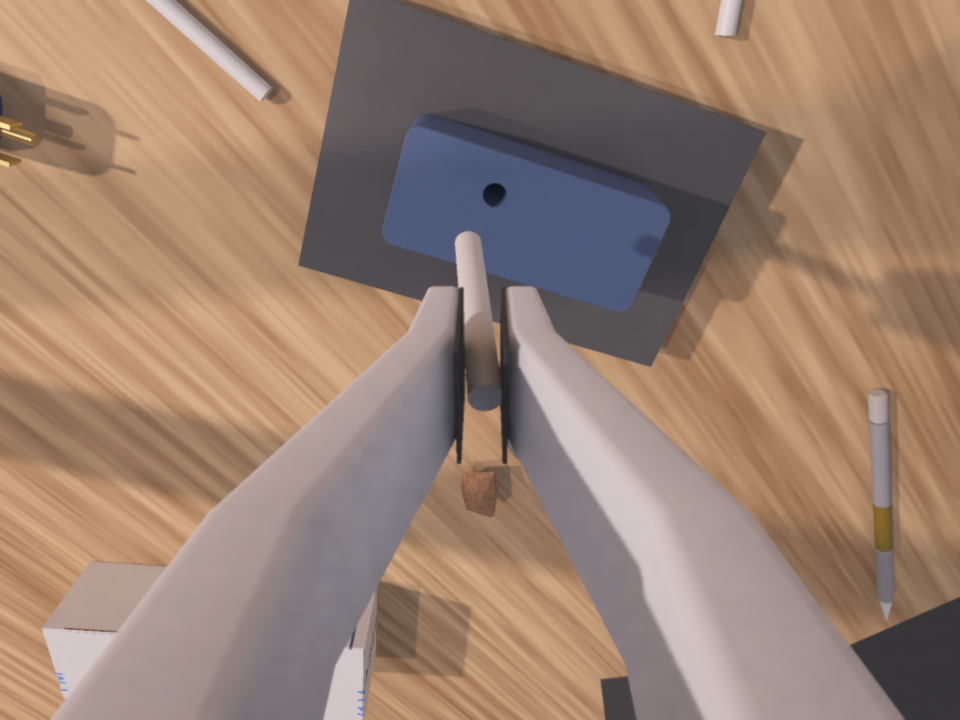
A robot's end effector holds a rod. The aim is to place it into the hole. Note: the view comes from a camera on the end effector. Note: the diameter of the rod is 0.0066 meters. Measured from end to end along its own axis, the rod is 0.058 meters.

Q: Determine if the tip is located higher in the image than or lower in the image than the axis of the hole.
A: Lower
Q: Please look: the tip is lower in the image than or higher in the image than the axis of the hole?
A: Lower
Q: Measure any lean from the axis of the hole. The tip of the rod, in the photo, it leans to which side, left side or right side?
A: left
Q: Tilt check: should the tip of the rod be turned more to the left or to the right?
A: right
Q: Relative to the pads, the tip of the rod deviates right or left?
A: Left
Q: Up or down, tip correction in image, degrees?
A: Down 11°
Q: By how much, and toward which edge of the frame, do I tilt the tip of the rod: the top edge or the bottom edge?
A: 11° toward the bottom edge
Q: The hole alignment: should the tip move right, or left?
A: Right
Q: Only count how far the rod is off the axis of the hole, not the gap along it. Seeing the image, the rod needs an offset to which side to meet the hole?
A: The right
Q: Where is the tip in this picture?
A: (468, 243)
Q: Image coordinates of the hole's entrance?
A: (494, 195)
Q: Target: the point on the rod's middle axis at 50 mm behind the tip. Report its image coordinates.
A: (482, 370)
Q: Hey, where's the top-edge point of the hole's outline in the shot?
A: (494, 182)
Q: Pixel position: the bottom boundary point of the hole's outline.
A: (494, 207)
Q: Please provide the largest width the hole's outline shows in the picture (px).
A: 24 px
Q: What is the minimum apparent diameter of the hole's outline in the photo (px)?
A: 24 px
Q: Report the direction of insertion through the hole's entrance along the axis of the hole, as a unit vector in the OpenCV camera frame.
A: [0.00, -0.46, 0.89]
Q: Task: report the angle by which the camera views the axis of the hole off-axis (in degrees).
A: 14°
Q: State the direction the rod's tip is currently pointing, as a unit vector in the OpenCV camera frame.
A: [-0.08, -0.62, 0.78]
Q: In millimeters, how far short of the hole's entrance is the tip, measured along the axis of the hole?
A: Can't tell exactly from nearly end-on: probably 33 to 55 mm. A look from the side would help.
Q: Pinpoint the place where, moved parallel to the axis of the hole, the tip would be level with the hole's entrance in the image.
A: (471, 199)
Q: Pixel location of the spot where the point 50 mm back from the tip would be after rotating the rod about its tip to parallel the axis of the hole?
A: (461, 326)
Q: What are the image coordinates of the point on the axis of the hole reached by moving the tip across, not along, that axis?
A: (497, 237)
